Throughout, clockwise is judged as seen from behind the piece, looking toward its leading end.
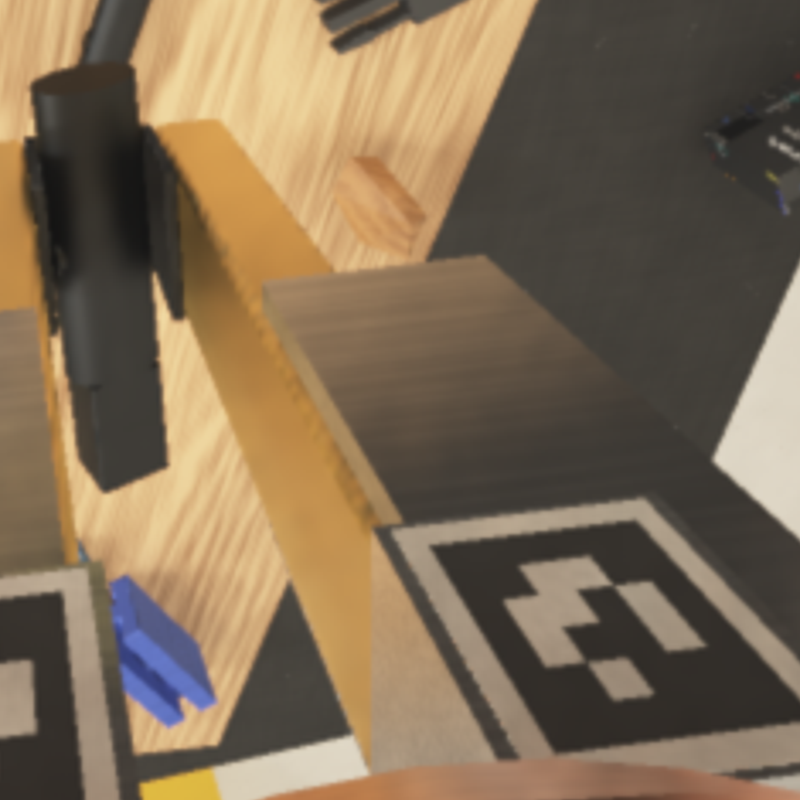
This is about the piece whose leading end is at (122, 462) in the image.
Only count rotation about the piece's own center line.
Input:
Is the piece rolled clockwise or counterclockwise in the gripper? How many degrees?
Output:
counterclockwise, 20 degrees
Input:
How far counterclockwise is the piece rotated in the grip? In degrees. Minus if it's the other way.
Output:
20
